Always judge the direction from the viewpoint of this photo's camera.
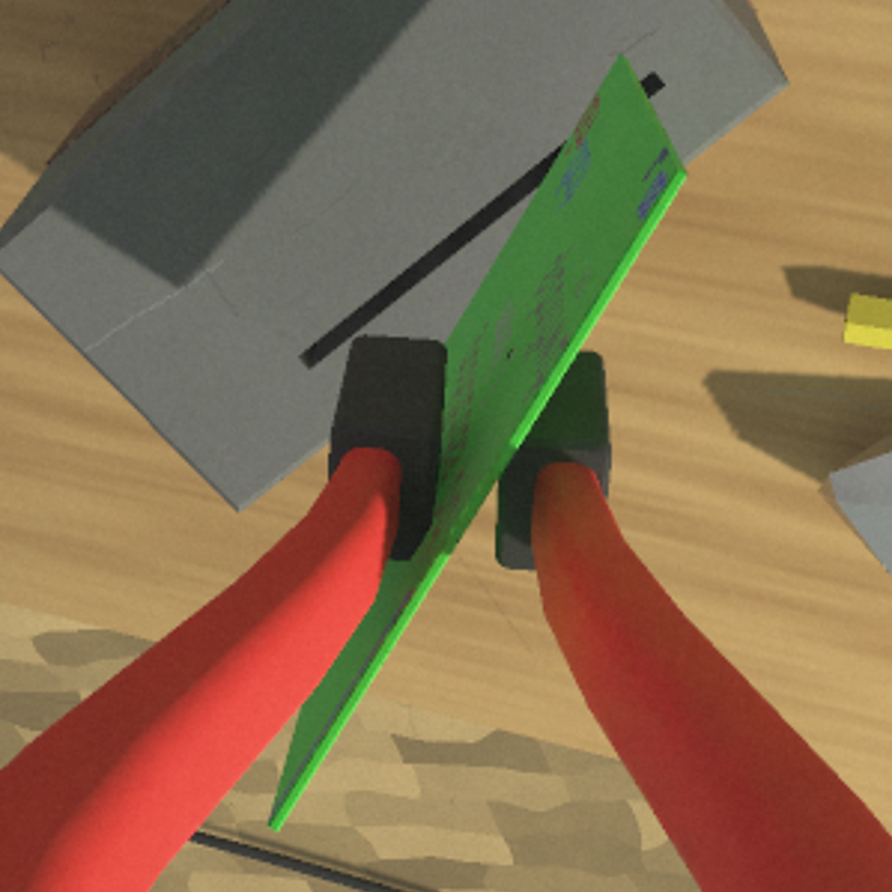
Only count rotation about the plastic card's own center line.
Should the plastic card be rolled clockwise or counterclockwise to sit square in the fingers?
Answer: counterclockwise
